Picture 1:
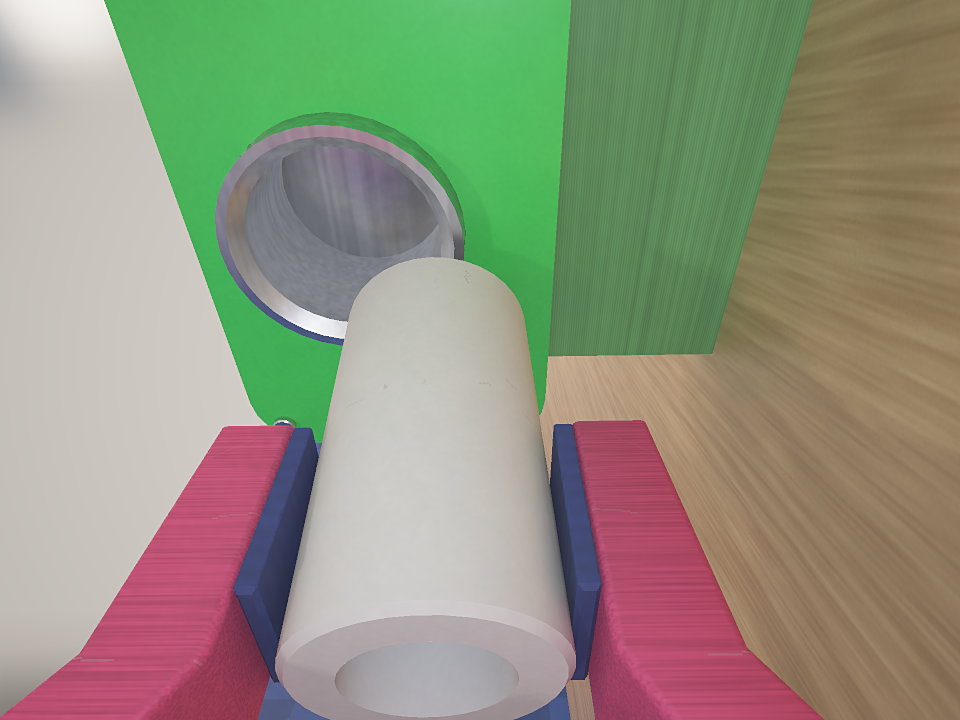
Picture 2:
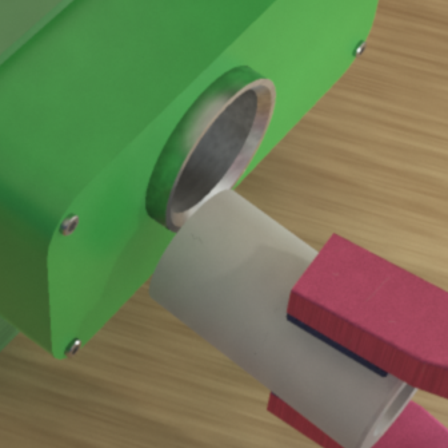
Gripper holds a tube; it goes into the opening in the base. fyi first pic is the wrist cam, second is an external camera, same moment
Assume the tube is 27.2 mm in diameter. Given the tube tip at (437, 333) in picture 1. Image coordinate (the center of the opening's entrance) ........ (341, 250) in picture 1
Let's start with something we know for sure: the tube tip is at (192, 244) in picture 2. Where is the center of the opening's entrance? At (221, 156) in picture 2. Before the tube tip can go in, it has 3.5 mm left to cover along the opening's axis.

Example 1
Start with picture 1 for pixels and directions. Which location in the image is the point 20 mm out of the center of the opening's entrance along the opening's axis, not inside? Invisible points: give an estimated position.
(311, 331)

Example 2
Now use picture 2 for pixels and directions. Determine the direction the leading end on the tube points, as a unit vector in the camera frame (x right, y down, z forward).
[-0.75, -0.56, 0.34]

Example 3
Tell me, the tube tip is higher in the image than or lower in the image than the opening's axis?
Lower

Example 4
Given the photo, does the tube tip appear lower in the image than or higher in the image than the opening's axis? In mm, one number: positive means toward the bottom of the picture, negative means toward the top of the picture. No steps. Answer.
17.8

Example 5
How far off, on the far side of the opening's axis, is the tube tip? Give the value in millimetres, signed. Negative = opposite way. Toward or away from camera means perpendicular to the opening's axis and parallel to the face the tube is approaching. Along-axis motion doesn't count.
5.2

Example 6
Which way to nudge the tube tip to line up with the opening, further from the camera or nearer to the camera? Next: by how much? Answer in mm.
Nearer, 5.2 mm

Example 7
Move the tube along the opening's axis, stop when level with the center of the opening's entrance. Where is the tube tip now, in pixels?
(179, 235)

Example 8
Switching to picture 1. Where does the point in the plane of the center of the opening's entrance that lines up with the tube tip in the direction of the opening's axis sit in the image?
(438, 320)

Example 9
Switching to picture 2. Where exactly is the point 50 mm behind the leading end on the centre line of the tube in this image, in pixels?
(395, 396)

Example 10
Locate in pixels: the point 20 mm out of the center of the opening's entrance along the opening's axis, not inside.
(303, 210)

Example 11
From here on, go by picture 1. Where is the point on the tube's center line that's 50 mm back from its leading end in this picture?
(428, 669)

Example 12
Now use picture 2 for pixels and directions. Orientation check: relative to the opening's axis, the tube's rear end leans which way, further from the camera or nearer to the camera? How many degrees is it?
Further, 1.3 deg
